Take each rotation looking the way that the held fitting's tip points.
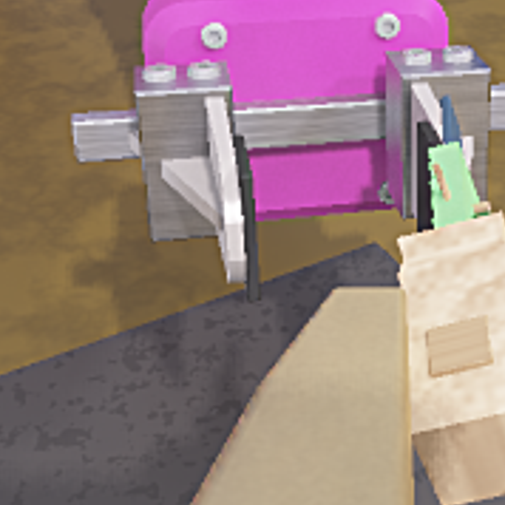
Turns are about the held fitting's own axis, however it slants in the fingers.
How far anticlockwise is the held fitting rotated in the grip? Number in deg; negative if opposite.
18
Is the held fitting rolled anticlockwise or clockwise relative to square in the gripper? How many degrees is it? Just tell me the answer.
anticlockwise, 18 degrees
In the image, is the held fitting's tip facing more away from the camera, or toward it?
away
